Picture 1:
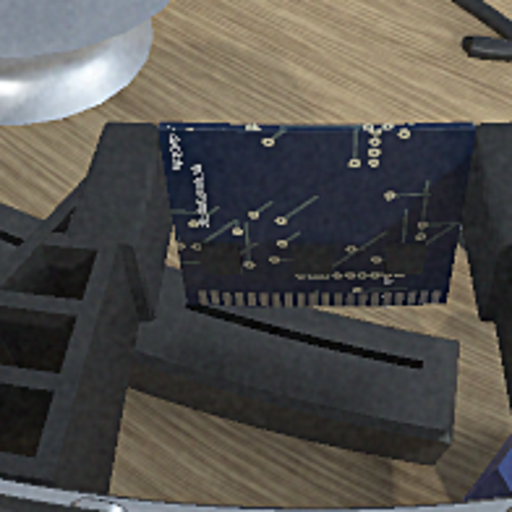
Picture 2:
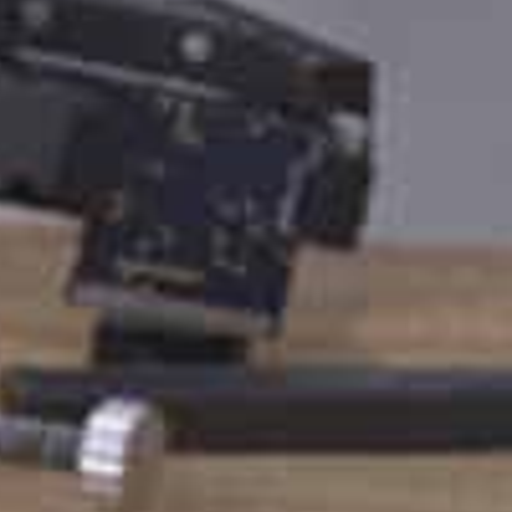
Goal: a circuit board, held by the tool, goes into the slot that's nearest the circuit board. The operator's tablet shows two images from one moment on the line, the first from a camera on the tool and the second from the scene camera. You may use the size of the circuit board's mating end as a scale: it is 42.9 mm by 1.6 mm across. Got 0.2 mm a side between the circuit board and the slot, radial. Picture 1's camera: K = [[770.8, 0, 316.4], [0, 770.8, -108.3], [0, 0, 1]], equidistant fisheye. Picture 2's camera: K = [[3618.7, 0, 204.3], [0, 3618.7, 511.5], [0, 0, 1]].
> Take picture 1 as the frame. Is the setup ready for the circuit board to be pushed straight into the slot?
Not yet. Tilt the circuit board's top 11.8° right, pivoting on its leading end. Turn it 10.3° clockwise, as seen from its top. Then slide it straight in.

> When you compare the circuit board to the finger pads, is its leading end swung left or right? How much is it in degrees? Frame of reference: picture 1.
0.0°
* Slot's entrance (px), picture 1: (304, 338)
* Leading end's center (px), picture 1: (316, 304)
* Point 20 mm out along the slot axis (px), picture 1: (328, 274)
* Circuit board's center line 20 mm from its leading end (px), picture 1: (316, 225)
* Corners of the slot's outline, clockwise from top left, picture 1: (187, 299), (423, 361), (422, 370), (184, 308)
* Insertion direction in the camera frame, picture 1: [-0.20, 0.89, 0.41]
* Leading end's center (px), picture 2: (171, 320)
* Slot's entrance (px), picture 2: (168, 380)
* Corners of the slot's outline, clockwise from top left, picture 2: (51, 379), (282, 379), (284, 381), (53, 382)
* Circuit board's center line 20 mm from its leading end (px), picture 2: (198, 215)
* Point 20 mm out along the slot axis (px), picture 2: (173, 273)
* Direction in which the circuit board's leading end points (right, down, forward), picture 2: [-0.24, 0.95, 0.21]
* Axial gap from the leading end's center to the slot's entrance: 11.2 mm
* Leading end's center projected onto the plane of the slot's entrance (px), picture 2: (168, 380)
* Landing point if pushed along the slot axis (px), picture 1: (304, 338)
